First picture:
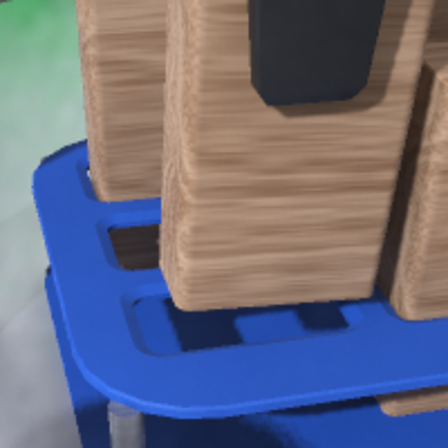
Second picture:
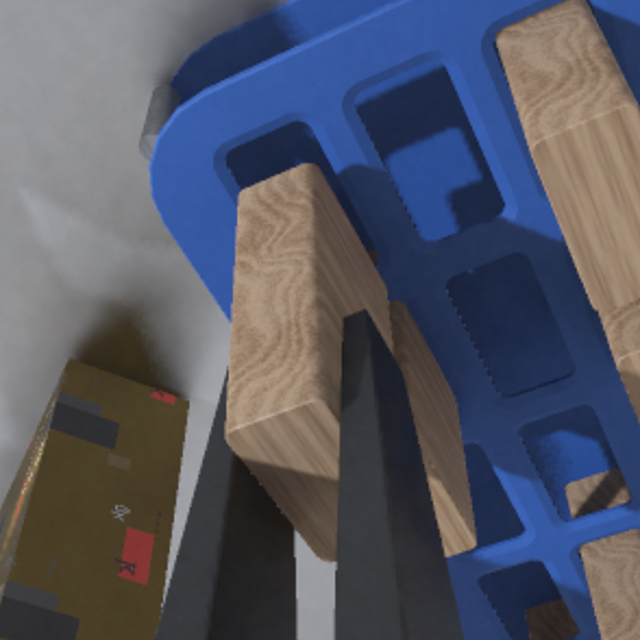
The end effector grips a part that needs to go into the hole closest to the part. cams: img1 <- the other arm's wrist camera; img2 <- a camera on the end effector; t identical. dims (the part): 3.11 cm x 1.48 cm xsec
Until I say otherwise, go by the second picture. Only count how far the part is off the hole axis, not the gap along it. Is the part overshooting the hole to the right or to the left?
right
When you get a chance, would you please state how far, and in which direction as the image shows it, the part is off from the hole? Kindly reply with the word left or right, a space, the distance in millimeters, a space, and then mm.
right 1.8 mm
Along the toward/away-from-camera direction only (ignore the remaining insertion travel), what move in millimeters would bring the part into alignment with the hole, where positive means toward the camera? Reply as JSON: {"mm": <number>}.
{"mm": 3.4}
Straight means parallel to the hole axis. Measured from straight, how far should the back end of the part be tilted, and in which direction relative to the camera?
3°, toward the camera
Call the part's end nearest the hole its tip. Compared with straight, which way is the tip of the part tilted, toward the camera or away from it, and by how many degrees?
Toward the camera, 3°
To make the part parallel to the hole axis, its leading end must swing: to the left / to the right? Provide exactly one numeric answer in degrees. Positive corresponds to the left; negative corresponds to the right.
-1
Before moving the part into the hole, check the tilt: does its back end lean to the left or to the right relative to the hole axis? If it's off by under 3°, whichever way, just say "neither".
neither
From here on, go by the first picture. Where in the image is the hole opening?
[241, 308]
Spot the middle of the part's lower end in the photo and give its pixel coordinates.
[265, 279]
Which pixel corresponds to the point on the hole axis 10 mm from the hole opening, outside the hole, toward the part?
[243, 250]
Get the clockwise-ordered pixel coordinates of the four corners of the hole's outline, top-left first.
[129, 293], [322, 270], [355, 324], [149, 351]
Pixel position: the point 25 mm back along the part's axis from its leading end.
[285, 115]
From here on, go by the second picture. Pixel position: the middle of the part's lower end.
[315, 244]
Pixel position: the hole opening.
[304, 213]
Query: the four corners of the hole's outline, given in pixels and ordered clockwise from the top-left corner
[219, 156], [305, 118], [384, 266], [304, 298]
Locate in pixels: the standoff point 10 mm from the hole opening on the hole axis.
[304, 245]
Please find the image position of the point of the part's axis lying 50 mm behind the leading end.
[322, 457]
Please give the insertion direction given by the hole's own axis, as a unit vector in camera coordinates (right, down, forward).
[0.00, -0.63, 0.77]
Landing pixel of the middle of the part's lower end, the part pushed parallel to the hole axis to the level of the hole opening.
[315, 230]
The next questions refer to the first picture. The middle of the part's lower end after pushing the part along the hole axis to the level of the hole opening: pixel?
[264, 305]
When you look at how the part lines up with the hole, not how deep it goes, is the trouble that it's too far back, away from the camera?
Yes
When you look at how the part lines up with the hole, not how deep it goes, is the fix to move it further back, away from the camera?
No
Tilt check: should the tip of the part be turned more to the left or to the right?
right
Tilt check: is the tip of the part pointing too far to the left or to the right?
left
